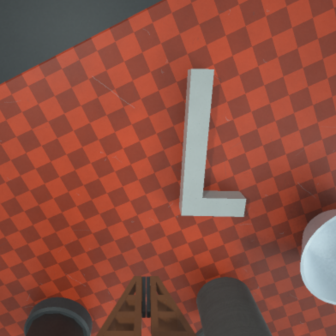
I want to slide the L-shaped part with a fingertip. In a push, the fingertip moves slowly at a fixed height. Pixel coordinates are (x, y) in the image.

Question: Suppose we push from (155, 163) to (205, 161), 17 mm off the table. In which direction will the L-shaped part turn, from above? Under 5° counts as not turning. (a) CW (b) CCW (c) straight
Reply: c
